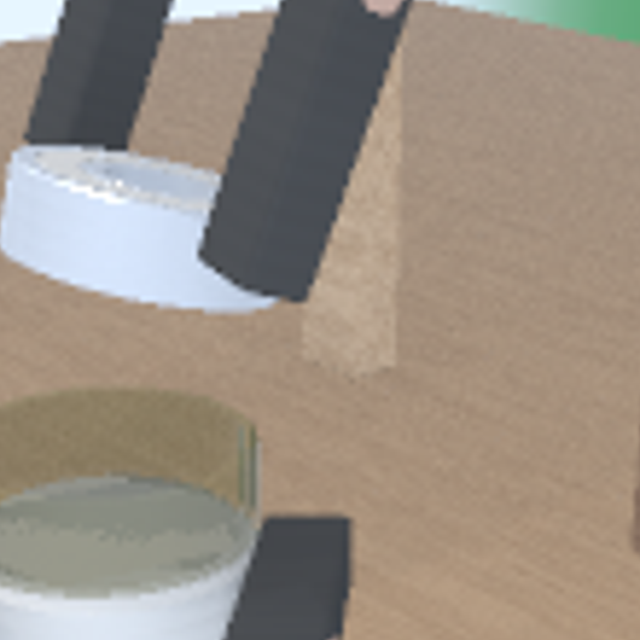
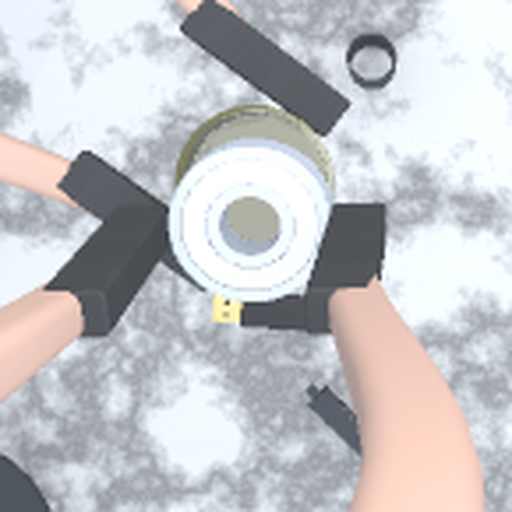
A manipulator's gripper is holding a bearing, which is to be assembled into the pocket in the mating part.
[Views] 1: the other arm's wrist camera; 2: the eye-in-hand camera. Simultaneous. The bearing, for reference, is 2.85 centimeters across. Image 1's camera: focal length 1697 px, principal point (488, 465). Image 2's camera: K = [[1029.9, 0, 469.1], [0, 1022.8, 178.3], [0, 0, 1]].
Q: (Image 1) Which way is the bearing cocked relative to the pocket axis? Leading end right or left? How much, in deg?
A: left, 12°
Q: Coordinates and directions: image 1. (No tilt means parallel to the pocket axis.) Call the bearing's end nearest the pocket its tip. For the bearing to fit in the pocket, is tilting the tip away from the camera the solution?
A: Yes
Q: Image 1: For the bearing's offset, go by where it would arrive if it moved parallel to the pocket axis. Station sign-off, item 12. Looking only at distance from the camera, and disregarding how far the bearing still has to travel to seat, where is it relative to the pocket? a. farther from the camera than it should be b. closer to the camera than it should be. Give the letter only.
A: a
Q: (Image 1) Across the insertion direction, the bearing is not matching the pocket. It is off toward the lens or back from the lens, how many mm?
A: Back from the lens, 4.4 mm.
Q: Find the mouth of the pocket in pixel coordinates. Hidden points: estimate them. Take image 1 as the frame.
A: (103, 440)
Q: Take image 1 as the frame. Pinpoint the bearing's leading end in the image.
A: (141, 267)
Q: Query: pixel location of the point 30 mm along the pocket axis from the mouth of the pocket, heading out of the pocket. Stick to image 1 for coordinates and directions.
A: (89, 151)
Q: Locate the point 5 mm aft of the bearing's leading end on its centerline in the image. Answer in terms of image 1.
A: (150, 220)
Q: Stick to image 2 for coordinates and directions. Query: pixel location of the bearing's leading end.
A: (256, 214)
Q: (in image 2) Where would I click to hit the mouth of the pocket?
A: (255, 182)
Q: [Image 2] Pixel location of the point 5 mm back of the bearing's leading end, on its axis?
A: (253, 220)
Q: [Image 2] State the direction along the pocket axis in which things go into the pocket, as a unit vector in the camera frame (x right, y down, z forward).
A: [-0.11, 0.01, 0.99]
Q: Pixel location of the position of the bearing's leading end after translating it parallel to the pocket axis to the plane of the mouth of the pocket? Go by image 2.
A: (265, 212)
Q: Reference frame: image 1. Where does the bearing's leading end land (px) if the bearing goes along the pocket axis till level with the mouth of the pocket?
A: (147, 422)
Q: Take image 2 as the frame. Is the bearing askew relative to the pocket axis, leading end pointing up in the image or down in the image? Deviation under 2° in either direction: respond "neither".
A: up
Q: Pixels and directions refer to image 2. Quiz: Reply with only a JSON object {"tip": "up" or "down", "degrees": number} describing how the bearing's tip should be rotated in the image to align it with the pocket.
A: {"tip": "down", "degrees": 13}
